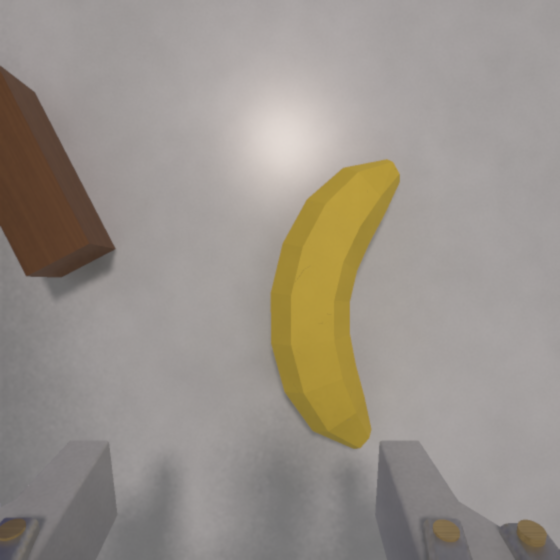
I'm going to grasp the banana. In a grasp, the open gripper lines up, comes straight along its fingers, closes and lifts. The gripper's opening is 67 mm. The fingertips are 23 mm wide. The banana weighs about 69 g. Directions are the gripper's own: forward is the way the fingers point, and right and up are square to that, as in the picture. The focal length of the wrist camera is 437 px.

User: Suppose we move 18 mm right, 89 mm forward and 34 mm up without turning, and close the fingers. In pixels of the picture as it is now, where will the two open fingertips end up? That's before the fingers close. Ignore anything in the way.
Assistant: (224, 269) and (380, 269)

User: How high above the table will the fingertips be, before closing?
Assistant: 9 mm

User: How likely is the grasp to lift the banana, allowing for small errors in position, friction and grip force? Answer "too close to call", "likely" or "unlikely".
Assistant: likely

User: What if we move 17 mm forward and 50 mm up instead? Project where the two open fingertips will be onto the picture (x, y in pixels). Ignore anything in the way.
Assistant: (118, 271) and (373, 271)

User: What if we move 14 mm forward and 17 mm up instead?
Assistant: (125, 392) and (370, 392)
